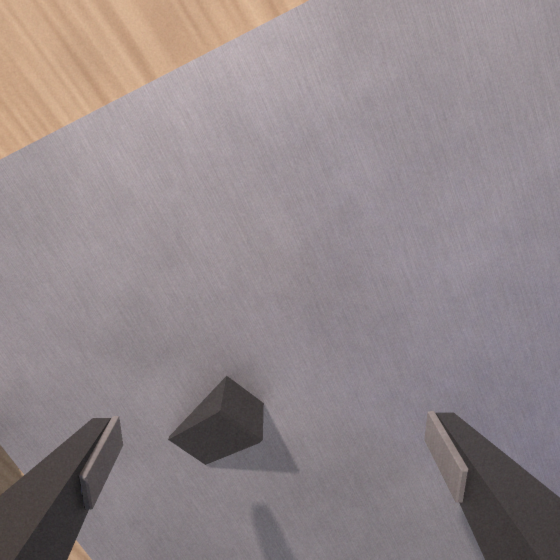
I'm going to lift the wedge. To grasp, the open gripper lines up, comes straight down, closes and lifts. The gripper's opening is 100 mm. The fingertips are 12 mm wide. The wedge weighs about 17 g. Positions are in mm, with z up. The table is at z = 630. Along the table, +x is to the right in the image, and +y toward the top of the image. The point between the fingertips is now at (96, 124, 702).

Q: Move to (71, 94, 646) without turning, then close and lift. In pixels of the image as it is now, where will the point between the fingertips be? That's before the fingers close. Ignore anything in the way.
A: (219, 405)

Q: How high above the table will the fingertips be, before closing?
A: 16 mm

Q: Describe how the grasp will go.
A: It slips out as the fingers close.
